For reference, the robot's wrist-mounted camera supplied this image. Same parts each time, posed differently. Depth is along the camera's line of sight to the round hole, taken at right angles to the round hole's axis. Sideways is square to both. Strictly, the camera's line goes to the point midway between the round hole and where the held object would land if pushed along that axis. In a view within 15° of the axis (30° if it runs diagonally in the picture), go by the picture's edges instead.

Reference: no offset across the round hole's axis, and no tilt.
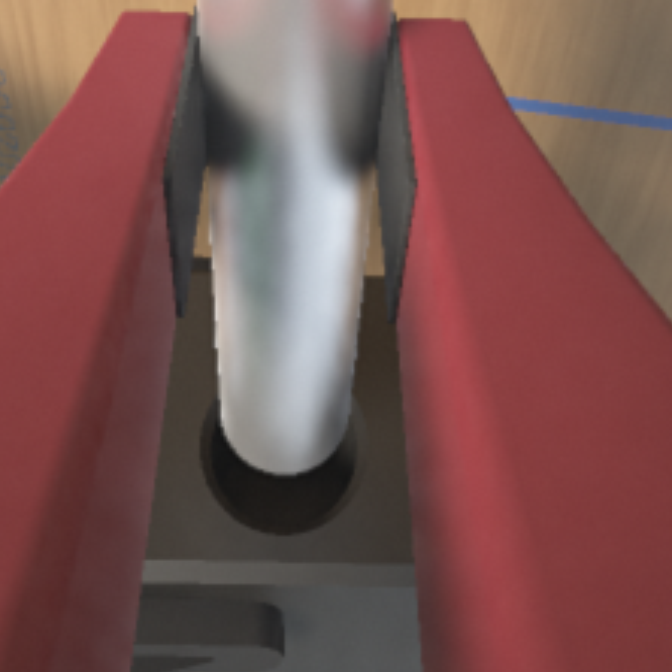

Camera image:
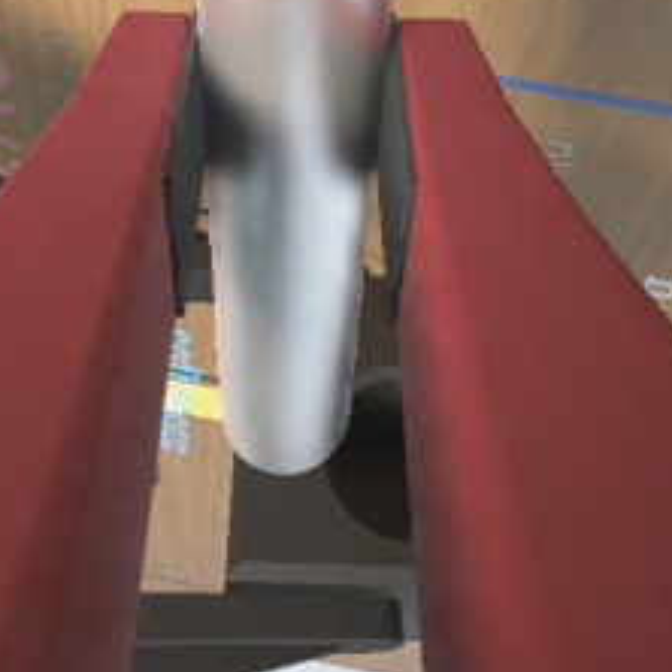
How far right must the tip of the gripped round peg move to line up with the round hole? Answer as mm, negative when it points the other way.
15.1
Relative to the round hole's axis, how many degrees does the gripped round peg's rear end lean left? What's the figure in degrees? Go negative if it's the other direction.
5
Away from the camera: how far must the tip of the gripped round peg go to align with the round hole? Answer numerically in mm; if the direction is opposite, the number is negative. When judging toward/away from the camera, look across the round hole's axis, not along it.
6.1
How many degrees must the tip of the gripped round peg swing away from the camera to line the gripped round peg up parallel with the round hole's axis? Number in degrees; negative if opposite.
6
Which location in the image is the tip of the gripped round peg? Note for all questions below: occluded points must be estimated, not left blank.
x=285, y=410
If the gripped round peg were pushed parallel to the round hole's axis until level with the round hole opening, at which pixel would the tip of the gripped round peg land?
x=278, y=451

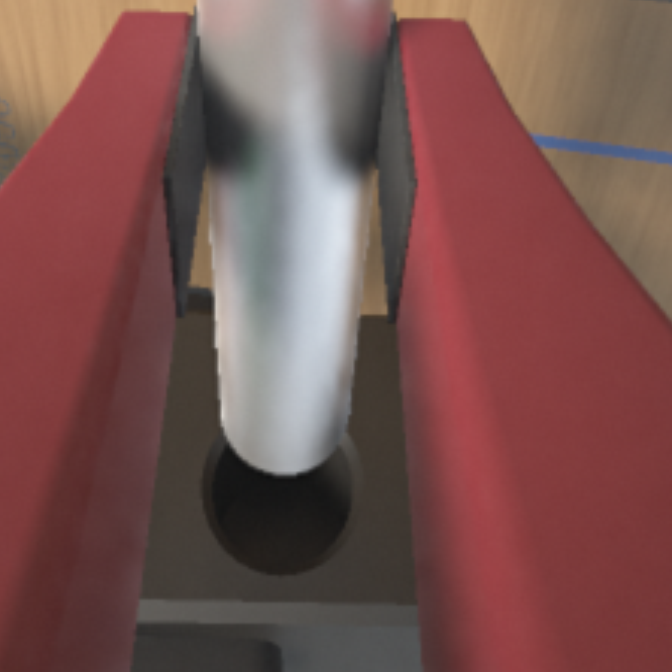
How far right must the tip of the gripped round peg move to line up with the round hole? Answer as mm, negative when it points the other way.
-0.1
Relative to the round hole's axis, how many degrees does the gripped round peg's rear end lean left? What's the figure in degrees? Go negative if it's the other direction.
0
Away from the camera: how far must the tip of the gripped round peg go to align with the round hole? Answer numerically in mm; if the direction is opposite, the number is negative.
-1.0
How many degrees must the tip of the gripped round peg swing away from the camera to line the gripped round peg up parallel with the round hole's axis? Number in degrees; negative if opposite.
0
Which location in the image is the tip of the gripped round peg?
x=285, y=410
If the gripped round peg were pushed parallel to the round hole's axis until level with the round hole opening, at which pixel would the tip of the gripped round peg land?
x=283, y=472

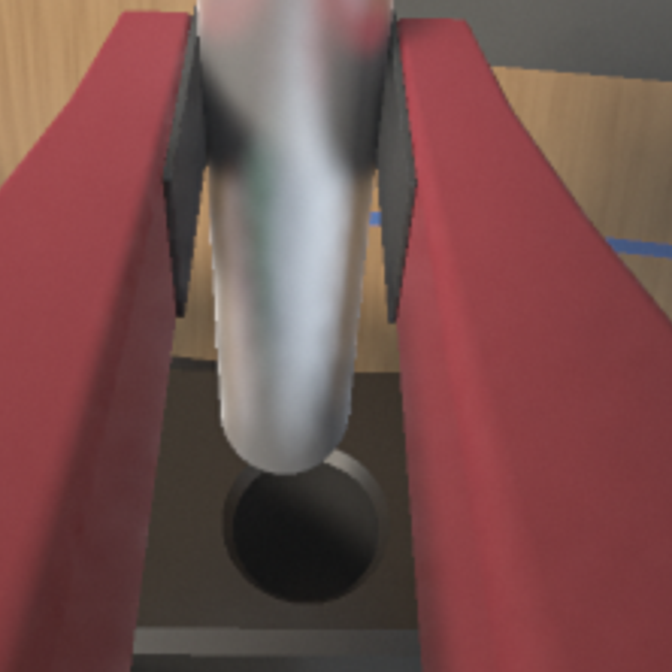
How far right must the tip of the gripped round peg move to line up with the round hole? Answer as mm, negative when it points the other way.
2.9
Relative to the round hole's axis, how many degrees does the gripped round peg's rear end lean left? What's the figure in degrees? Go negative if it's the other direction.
-1
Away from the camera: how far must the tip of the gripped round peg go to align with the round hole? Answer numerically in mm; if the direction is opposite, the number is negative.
-0.6
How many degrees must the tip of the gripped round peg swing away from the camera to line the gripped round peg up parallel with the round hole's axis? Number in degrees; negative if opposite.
-16
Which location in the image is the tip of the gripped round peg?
x=285, y=410
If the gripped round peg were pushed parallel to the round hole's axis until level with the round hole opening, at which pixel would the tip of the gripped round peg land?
x=283, y=511

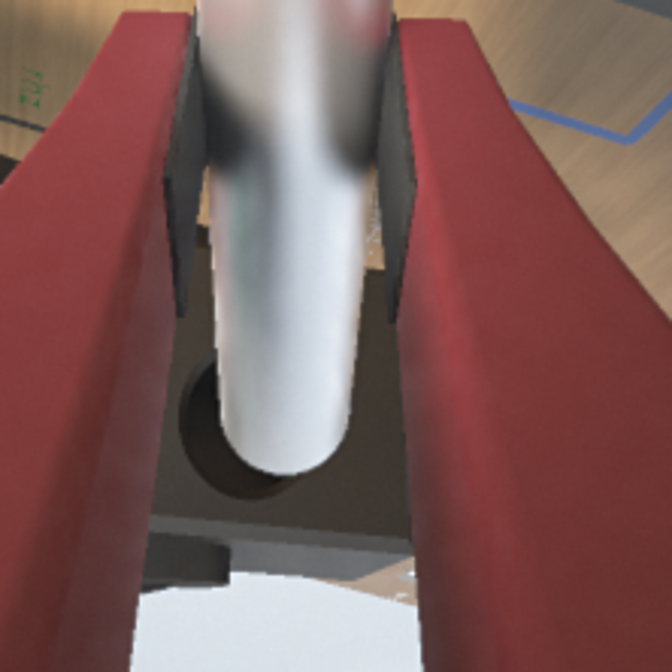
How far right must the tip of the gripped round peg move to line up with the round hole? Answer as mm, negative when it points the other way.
0.6
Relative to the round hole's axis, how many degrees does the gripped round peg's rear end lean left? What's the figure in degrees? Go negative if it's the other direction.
13
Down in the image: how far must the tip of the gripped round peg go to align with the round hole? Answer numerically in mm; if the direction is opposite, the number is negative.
-5.1
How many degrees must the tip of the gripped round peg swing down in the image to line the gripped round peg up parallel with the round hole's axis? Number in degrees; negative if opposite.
-13
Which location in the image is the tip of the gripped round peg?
x=285, y=410
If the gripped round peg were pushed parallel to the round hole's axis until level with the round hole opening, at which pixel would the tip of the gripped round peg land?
x=245, y=454

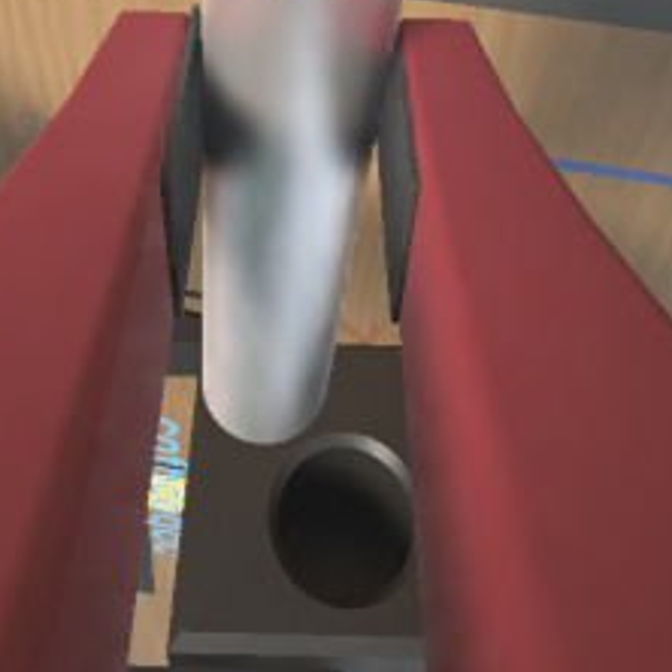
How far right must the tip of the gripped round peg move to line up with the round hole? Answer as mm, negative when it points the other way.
12.0
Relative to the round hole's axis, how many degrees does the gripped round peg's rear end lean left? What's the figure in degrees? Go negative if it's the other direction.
-2
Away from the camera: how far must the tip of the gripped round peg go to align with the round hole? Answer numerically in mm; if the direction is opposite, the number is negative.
-4.6
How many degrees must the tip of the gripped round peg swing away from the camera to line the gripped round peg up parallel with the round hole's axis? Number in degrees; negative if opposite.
-2
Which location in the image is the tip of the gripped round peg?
x=264, y=381
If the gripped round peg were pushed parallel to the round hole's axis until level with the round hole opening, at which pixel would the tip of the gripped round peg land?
x=262, y=466

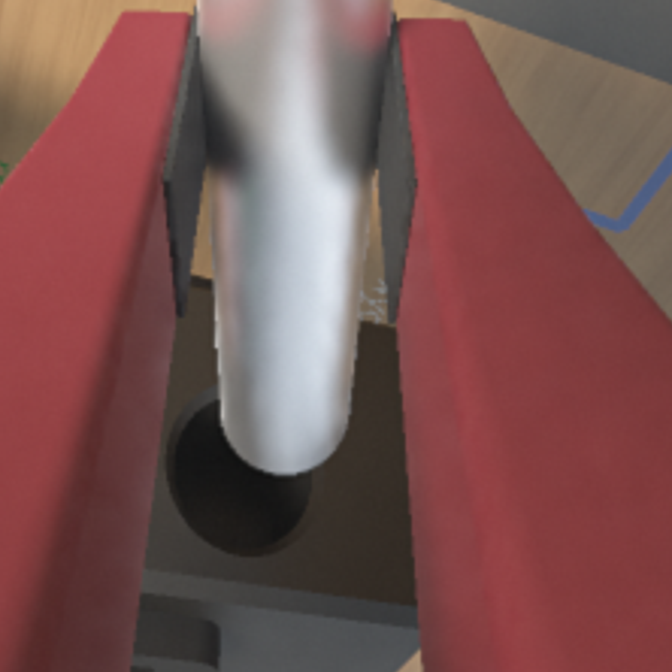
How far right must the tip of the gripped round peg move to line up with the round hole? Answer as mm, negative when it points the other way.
-1.1
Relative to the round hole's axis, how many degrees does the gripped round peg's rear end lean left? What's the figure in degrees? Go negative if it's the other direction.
13
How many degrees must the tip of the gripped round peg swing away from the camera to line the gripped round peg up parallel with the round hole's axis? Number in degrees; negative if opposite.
-9
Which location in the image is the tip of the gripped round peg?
x=285, y=410
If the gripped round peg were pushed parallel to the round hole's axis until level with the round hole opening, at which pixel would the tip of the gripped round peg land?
x=255, y=464
